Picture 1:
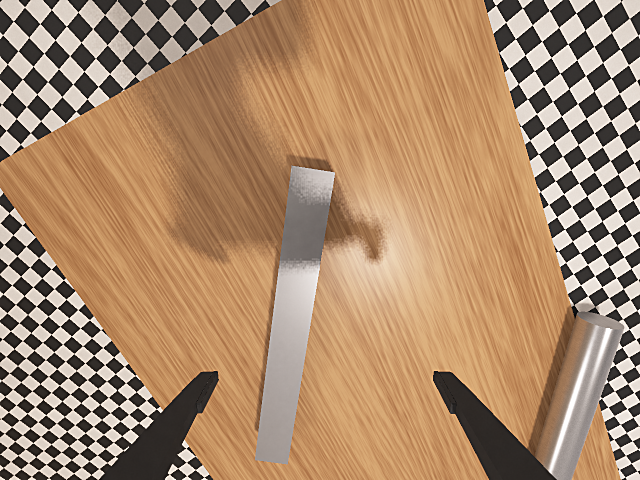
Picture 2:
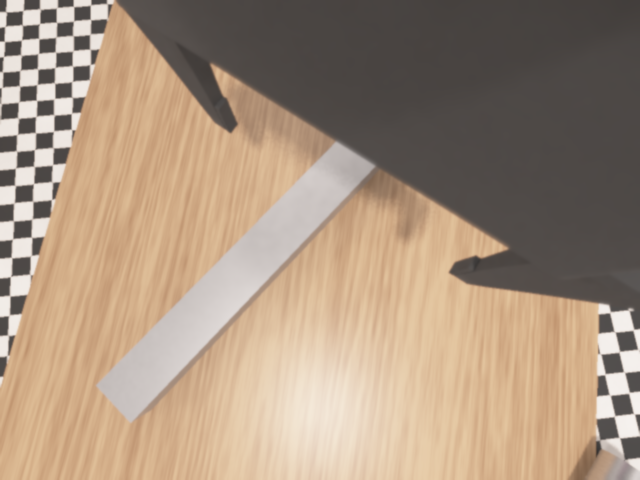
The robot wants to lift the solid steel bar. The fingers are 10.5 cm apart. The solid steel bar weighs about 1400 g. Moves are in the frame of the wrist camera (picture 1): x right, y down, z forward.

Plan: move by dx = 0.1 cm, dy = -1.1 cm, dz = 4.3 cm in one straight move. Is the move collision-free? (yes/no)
yes

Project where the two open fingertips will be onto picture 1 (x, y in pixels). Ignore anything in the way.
[243, 326] and [406, 325]

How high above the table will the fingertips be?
5.2 cm

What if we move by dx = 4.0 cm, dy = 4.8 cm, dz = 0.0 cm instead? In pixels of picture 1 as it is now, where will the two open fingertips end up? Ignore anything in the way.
[299, 471] and [514, 472]

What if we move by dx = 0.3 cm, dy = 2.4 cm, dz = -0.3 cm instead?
[223, 427] and [442, 428]

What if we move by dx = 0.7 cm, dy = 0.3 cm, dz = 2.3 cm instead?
[245, 360] and [429, 360]

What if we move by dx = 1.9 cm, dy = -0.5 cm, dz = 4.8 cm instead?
[273, 332] and [432, 332]

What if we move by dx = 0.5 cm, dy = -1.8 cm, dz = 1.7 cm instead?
[237, 328] and [429, 327]

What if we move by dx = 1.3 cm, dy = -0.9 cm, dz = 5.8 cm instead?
[267, 321] and [417, 321]
